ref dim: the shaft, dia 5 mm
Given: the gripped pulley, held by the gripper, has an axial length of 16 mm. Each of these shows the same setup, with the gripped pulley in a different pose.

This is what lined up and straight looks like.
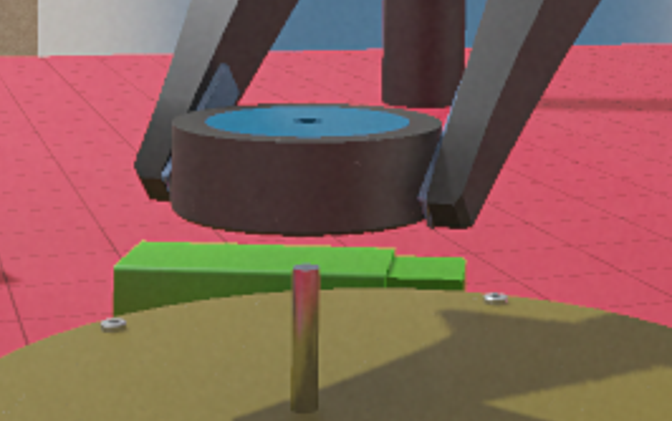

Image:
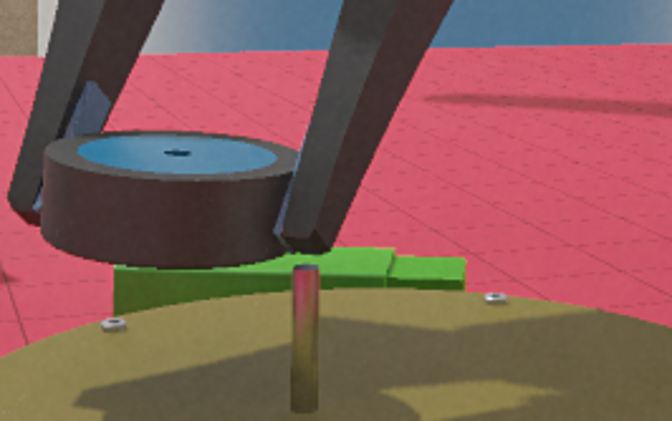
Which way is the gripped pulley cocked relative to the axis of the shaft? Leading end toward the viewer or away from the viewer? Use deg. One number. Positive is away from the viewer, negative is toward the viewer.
1.4
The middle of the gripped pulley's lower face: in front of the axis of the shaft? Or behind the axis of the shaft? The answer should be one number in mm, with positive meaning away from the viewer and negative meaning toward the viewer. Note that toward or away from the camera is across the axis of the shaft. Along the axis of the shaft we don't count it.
14.3
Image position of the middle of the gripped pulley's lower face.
(173, 236)
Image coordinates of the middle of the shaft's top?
(306, 267)
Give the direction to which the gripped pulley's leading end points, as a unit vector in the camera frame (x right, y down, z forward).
[-0.07, 1.00, 0.06]

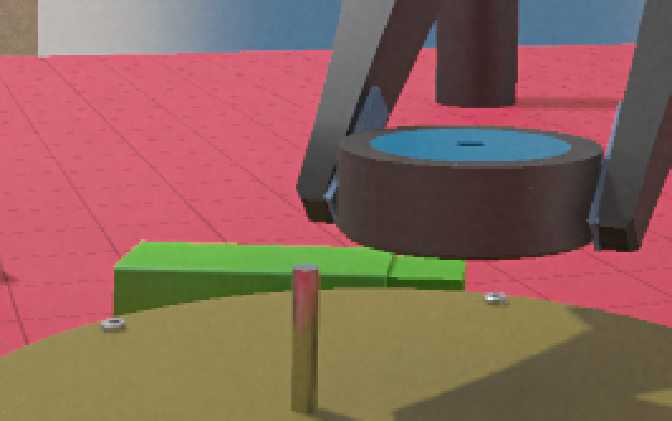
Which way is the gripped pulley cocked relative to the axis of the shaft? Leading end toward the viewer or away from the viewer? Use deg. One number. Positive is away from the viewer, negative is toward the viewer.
0.1
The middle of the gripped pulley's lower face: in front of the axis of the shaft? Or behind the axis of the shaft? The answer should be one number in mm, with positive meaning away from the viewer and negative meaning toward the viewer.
2.0
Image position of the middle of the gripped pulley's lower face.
(469, 230)
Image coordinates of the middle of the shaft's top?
(306, 267)
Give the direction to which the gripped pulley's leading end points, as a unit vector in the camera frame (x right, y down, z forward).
[-0.02, 1.00, 0.05]

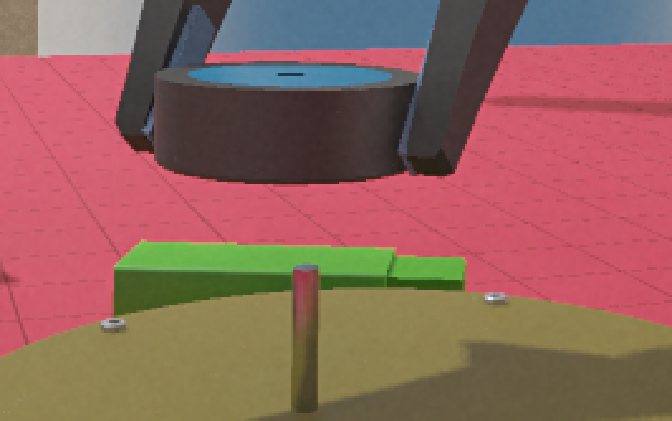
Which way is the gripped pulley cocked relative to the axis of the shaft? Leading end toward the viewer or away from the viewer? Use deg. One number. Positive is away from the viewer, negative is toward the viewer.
-0.3
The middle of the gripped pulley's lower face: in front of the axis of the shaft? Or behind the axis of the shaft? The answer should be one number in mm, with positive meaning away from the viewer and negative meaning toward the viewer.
2.0
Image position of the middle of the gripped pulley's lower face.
(289, 161)
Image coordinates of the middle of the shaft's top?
(306, 267)
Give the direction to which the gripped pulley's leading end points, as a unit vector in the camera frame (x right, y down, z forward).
[-0.02, 1.00, 0.04]

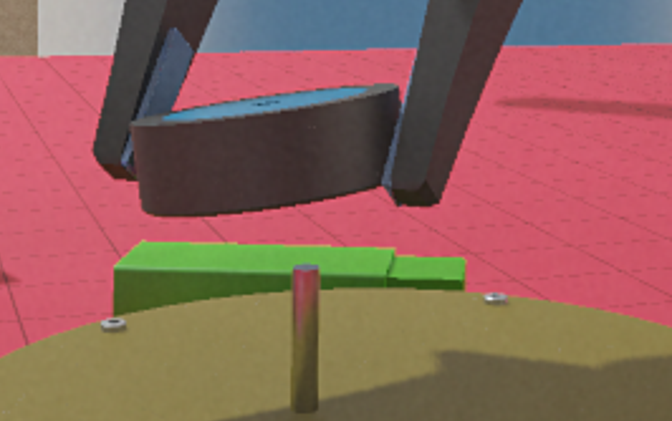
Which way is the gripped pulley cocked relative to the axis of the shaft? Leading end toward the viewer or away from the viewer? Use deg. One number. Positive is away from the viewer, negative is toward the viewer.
-3.7
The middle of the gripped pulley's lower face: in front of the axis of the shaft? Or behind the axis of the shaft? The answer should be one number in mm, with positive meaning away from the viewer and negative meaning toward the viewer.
-1.1
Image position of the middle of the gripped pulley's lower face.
(277, 190)
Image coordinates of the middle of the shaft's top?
(306, 267)
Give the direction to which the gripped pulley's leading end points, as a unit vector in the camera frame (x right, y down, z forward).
[0.13, 0.99, 0.00]

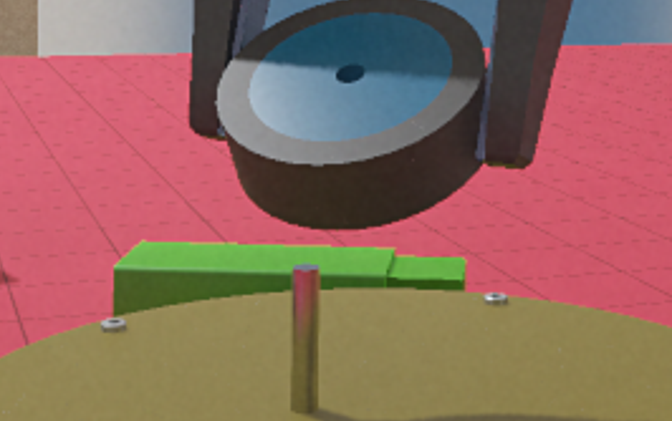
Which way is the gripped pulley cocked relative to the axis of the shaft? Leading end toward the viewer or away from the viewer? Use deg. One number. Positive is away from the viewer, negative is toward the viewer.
30.4
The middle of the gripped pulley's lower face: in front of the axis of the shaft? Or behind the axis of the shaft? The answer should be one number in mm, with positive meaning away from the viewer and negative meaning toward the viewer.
3.9
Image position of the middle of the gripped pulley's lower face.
(366, 141)
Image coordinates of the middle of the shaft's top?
(306, 267)
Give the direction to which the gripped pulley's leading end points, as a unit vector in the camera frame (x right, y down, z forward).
[0.15, 0.82, 0.55]

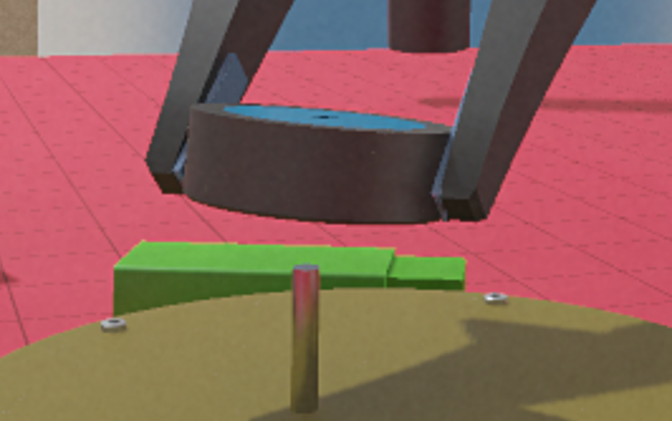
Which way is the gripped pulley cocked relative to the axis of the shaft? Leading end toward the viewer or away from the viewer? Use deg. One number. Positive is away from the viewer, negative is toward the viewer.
-4.1
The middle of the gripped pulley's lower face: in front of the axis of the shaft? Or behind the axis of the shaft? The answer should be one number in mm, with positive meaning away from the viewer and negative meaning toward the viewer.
0.1
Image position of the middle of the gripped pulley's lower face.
(317, 204)
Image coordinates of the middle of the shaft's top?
(306, 267)
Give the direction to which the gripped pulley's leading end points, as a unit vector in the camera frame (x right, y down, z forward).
[-0.09, 1.00, -0.03]

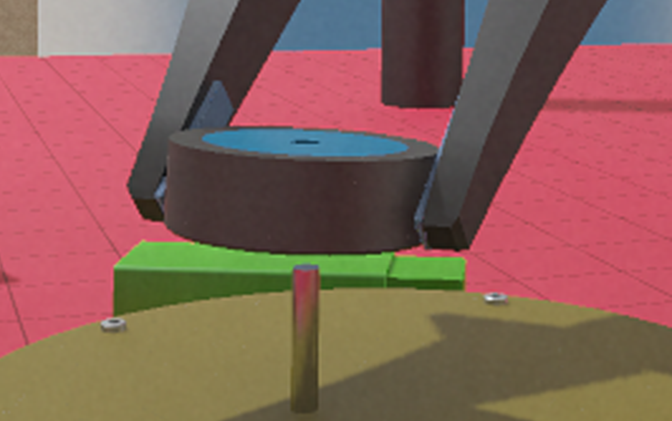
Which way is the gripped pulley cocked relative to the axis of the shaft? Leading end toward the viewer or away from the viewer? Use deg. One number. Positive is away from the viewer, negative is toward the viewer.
-2.3
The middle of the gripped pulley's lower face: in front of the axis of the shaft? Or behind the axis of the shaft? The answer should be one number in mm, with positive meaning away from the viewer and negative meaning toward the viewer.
-2.9
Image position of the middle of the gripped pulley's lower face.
(300, 230)
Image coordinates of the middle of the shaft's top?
(306, 267)
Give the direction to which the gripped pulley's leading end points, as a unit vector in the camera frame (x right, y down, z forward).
[-0.06, 1.00, 0.00]
